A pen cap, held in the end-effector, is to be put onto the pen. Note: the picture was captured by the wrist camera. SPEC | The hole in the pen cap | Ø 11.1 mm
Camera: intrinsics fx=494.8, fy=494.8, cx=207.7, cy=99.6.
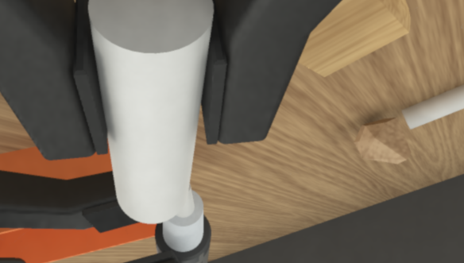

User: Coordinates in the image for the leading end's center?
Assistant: (152, 189)
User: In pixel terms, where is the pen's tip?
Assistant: (183, 186)
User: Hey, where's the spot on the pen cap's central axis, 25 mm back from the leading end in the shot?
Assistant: (152, 126)
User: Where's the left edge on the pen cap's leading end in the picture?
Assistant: (116, 191)
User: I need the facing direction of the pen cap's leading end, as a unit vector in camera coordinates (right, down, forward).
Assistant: [-0.09, 0.56, 0.82]
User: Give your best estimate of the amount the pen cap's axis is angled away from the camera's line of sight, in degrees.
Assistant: 24.0°
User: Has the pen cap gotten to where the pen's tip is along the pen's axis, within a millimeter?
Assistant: yes
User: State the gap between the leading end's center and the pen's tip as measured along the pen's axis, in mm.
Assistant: 0.9 mm
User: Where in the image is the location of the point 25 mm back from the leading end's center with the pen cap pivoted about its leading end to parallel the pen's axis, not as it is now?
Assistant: (145, 125)
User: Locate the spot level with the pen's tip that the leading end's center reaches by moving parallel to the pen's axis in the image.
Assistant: (152, 191)
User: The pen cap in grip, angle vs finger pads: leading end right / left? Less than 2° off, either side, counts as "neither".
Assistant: left
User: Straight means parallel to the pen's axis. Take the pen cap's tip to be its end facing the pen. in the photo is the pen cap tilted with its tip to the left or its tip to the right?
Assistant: left
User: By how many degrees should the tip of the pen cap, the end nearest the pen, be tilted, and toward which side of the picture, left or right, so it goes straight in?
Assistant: 2.7° to the right
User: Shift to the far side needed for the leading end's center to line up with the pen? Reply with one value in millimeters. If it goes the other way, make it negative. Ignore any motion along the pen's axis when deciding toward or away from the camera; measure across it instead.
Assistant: 0.6
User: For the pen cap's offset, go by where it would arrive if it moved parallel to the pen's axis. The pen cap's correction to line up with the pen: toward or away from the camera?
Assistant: Away
